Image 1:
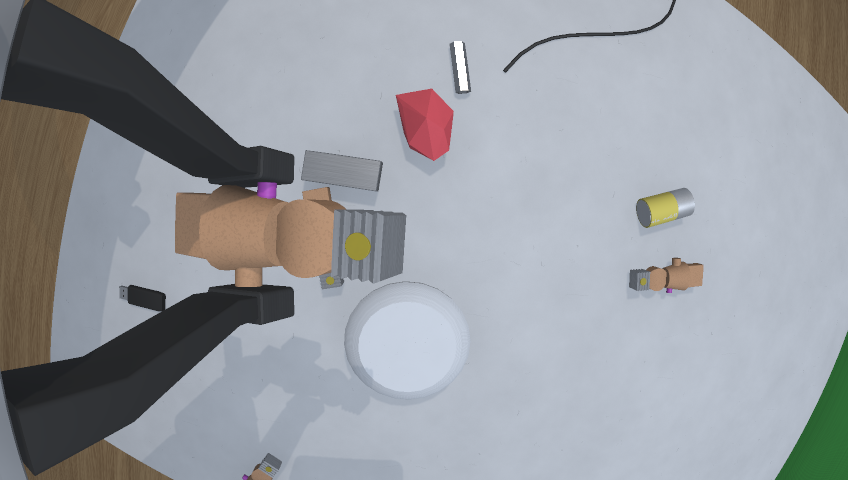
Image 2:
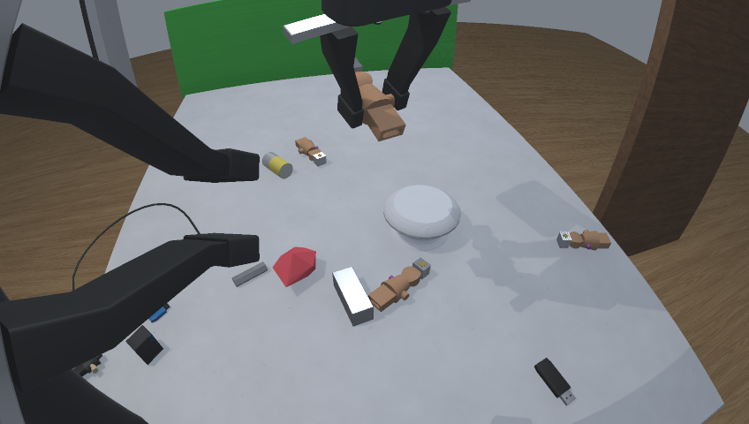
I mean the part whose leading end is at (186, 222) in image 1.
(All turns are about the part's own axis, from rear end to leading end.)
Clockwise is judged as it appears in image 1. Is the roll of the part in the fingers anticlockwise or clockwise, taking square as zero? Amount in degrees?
3.2° anticlockwise
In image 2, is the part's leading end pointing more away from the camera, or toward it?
Toward
